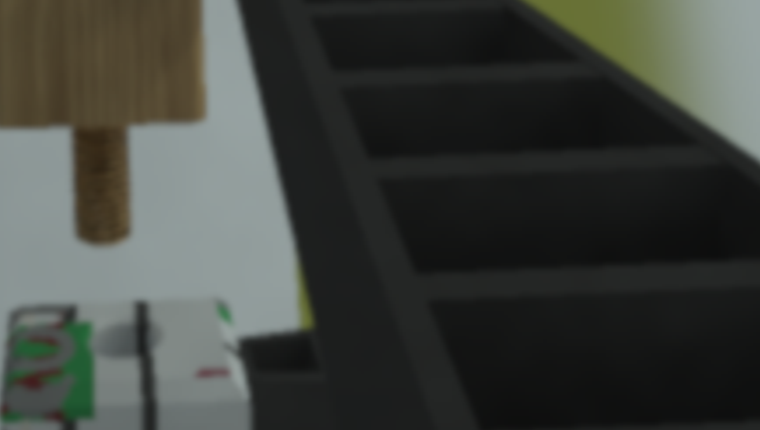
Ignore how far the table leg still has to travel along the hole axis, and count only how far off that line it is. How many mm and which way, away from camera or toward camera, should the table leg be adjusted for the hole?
5 mm toward the camera.
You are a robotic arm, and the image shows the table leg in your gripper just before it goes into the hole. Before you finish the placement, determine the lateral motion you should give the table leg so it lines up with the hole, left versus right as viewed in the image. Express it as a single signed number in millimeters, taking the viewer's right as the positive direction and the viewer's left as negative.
+2 mm
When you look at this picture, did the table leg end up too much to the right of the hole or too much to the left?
left
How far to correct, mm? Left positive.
-2 mm
